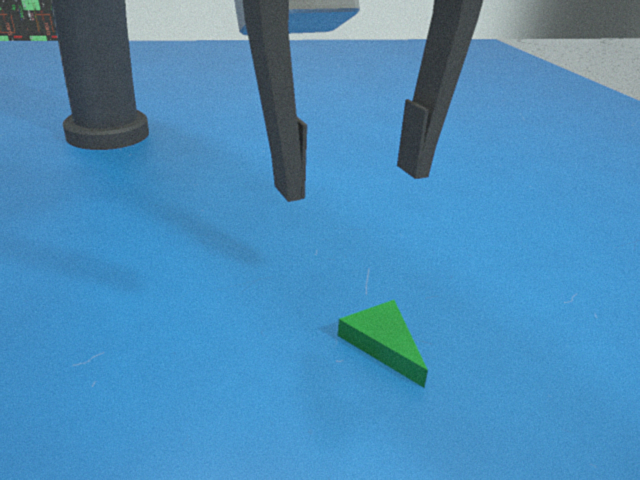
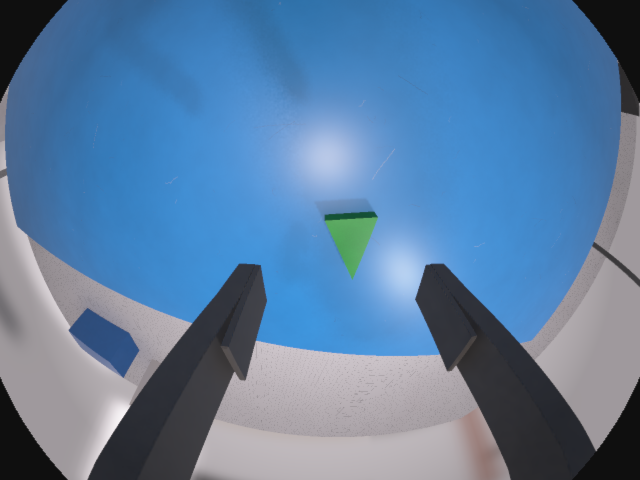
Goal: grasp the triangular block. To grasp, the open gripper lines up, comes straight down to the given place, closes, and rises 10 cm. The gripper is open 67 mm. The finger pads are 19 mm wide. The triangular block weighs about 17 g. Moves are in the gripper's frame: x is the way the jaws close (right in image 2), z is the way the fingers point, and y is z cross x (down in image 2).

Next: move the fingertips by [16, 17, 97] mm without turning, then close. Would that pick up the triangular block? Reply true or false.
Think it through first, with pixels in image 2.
Open fingertips: [311, 228] and [389, 229]
Their height above the table: 7 mm
Way in: clear.
The fingers overlap it by 7 mm from their tips.
Width at the pads: 41 mm
Once gripped, the pads press on it about 20° from head-on.
Weight: about 17 g
Center of mass: [351, 237], 9 mm horizontally from the middle of where it's gripped
The pads can hold that.
Answer: true

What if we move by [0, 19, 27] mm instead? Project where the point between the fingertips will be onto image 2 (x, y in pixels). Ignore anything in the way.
[338, 281]

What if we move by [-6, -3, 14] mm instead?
[329, 260]

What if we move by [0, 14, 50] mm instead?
[336, 252]

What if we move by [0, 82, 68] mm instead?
[331, 308]
